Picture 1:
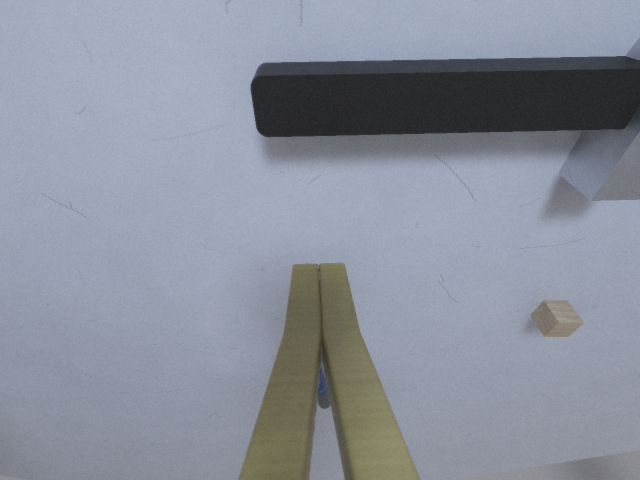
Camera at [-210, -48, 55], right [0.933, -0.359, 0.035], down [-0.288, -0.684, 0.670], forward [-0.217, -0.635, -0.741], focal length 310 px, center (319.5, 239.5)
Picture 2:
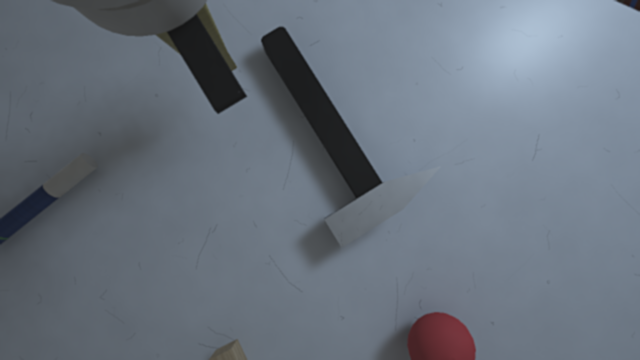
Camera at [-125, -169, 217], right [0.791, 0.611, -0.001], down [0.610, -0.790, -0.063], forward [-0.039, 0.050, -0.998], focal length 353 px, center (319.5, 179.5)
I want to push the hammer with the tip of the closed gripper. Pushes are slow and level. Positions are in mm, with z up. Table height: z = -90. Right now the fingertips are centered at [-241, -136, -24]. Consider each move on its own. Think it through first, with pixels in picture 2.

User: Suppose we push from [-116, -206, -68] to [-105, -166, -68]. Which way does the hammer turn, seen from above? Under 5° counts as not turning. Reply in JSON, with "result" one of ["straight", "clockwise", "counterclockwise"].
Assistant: Center of mass: [369, 197]
Path: [300, 246] to [342, 215]
Looking along the push, its line passes 2 mm left of the center of mass.
That leaves almost no lever to turn it.
Answer: {"result": "straight"}

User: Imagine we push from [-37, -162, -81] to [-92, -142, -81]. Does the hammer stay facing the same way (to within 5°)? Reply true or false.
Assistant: Center of mass: [369, 197]
Path: [408, 260] to [371, 201]
The line of the push goes through the center of mass.
That leaves almost no lever to turn it.
Answer: true
